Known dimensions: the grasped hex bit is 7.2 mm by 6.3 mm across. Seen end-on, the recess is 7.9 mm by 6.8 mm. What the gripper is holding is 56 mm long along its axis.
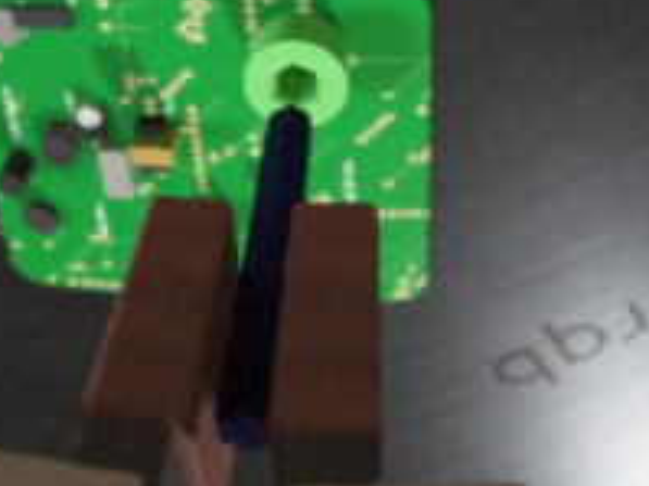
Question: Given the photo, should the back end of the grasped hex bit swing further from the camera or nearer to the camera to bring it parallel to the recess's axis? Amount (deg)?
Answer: 0.0°
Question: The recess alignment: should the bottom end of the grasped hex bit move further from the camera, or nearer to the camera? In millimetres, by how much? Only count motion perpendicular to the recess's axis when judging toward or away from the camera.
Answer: Further, 0.9 mm
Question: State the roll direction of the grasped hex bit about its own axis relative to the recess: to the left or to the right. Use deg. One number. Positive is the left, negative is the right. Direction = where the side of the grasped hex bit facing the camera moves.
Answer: -1.0
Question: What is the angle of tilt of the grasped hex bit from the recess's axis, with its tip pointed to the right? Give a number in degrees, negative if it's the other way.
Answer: 0.0
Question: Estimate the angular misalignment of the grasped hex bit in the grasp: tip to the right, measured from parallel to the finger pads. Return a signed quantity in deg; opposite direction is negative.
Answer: 0.0
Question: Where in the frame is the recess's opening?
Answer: (295, 85)
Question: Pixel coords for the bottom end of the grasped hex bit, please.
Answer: (291, 122)
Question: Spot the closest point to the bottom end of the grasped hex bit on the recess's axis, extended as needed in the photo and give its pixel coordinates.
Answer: (289, 127)
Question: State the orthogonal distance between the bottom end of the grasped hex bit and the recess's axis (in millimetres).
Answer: 0.9 mm
